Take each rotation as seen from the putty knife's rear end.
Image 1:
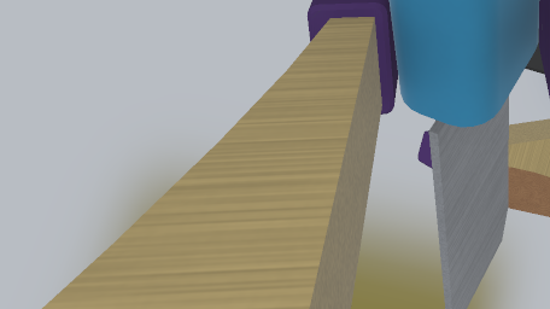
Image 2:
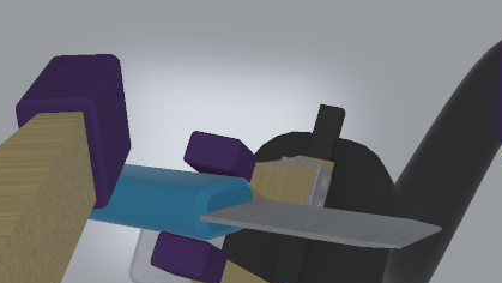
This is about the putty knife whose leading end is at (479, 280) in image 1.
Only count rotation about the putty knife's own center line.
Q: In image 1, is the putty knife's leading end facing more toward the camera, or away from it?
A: Away
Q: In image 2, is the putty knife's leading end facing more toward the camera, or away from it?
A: Toward
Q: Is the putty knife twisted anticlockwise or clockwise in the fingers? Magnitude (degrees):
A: Clockwise, 28°
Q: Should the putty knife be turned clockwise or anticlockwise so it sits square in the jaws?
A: Anticlockwise
